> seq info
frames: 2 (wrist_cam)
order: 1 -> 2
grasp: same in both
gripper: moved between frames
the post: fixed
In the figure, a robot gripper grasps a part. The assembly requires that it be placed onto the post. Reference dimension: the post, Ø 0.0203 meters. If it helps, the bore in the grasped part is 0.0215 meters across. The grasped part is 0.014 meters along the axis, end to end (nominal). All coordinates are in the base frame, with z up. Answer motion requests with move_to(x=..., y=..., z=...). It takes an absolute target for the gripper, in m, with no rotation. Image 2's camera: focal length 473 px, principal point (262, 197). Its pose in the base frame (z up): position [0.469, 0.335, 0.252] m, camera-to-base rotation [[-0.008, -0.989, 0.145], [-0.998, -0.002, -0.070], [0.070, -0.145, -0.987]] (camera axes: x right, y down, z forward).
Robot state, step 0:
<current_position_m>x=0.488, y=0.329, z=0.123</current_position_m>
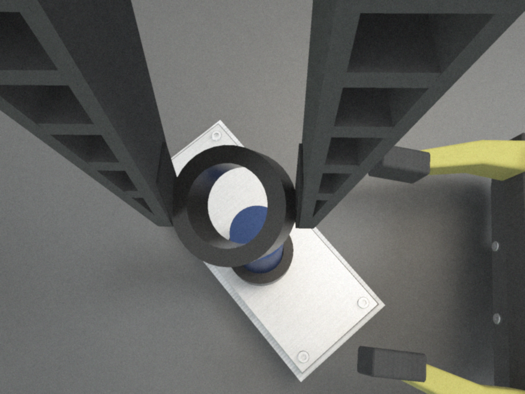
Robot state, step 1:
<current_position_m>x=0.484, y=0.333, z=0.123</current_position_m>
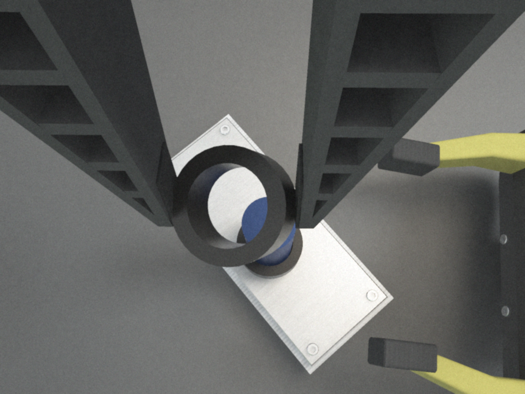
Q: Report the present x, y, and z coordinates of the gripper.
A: x=0.484, y=0.333, z=0.123
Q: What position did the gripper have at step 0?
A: x=0.488, y=0.329, z=0.123
